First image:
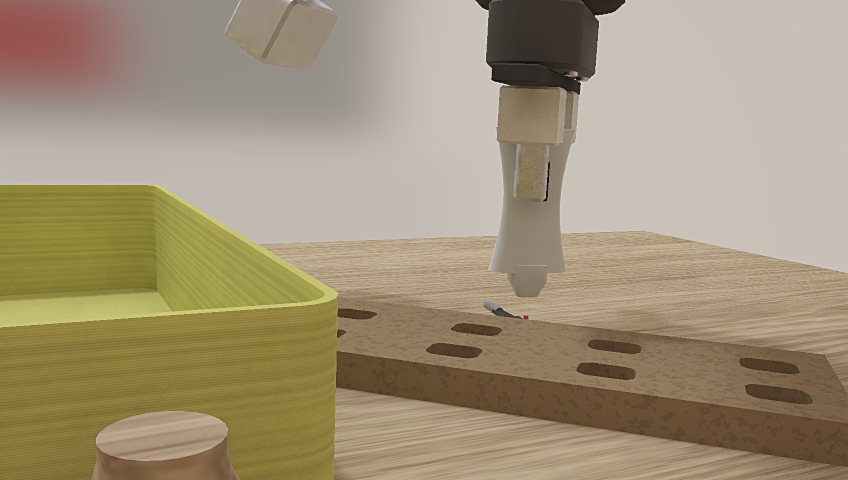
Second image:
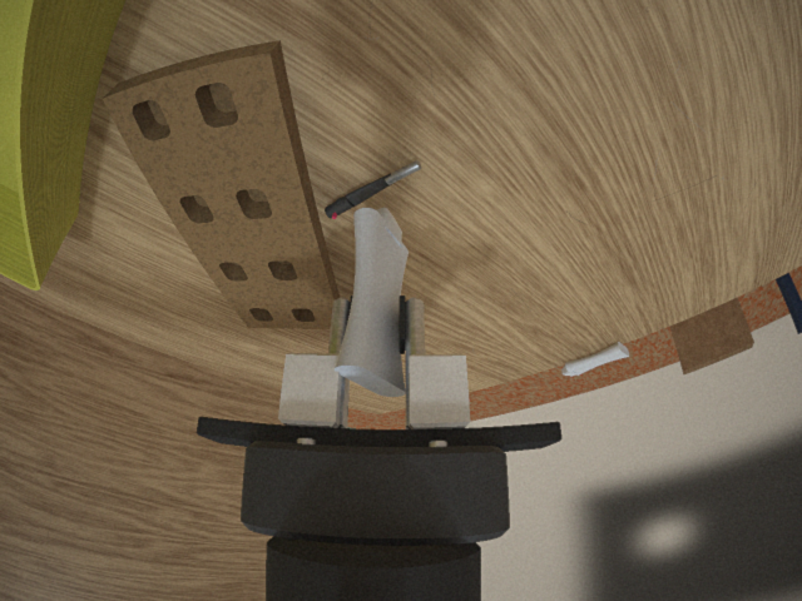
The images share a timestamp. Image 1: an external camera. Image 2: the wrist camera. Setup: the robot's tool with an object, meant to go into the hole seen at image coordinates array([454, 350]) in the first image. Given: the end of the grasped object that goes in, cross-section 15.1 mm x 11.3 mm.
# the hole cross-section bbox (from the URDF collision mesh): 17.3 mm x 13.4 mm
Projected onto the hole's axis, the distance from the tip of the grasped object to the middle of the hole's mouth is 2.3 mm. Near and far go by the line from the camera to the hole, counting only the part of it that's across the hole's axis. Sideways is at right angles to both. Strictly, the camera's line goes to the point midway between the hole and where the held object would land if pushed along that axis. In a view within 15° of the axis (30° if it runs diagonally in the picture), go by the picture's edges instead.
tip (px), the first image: (526, 295)
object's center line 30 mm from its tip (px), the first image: (530, 224)
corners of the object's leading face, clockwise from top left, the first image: (513, 293), (533, 293), (538, 297), (518, 297)
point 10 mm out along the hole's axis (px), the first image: (455, 320)
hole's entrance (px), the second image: (196, 209)
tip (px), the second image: (384, 215)
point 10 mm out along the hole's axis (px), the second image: (189, 226)
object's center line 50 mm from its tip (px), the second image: (376, 328)
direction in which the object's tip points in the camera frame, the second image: [0.03, -0.86, 0.51]
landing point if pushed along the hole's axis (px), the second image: (384, 211)
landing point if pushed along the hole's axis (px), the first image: (525, 300)

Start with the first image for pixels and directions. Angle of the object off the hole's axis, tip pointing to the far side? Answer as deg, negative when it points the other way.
+1

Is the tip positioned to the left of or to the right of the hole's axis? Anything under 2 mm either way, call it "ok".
right

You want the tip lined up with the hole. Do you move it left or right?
left

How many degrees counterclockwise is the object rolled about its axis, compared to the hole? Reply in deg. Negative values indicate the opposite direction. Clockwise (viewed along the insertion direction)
+27

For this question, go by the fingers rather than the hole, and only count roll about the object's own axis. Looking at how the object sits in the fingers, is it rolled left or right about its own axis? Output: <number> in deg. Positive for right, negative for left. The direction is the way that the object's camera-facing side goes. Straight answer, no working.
+27

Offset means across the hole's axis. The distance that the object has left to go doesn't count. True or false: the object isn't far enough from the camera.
False

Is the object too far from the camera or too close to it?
Too far from the camera, by 79 mm.

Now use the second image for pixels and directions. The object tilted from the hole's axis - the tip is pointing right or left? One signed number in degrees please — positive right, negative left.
+1
